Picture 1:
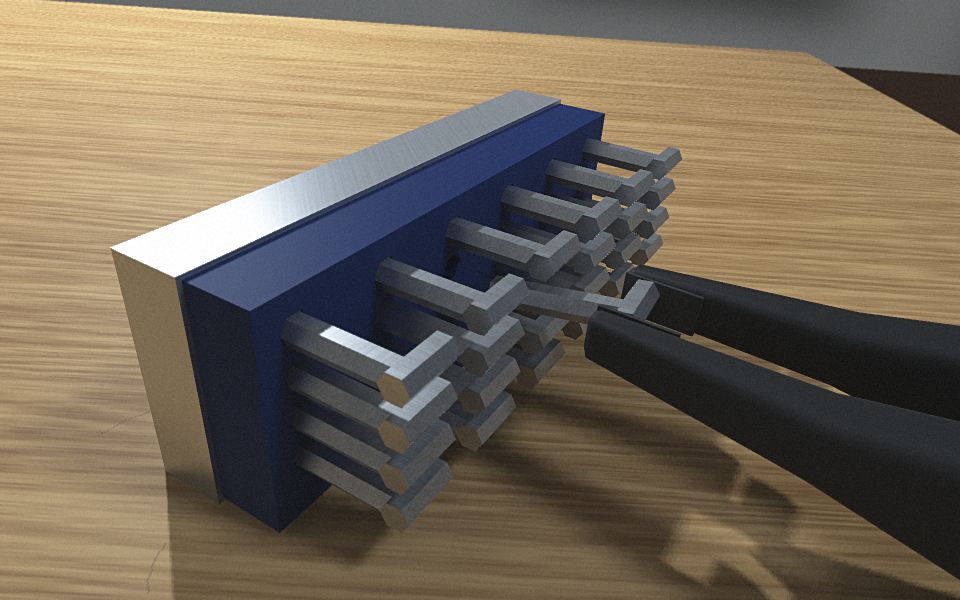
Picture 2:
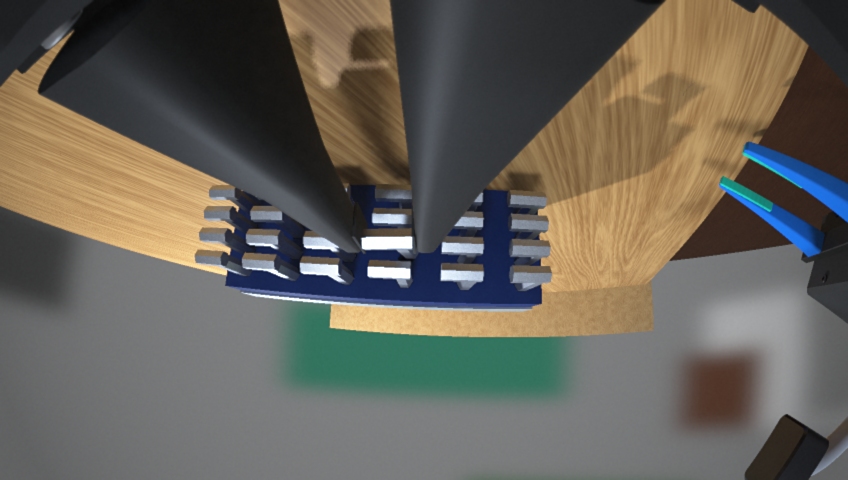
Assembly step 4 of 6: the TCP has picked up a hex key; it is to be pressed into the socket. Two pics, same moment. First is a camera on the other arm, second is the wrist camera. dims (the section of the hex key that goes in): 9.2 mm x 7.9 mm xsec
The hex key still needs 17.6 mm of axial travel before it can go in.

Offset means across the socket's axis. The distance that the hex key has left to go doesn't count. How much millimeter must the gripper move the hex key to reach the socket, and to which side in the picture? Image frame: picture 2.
3.7 mm to the left
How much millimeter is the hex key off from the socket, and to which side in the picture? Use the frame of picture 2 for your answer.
3.7 mm to the right
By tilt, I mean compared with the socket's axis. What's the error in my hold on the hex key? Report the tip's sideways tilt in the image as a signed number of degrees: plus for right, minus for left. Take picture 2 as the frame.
3°
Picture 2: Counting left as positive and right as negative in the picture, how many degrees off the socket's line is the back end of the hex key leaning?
3°
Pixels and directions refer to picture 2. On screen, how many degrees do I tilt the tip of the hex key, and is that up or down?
7°, down
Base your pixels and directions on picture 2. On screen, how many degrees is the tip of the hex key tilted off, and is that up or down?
7°, up
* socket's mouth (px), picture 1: (452, 268)
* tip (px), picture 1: (492, 289)
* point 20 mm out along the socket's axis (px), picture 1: (505, 287)
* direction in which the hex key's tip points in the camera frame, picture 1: [-0.88, -0.18, 0.45]
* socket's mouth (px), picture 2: (406, 258)
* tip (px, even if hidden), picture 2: (411, 251)
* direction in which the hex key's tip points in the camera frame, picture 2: [0.05, 0.15, 0.99]
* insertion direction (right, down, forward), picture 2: [0.00, 0.27, 0.96]
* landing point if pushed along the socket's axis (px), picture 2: (412, 258)
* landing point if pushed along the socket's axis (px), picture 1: (446, 272)
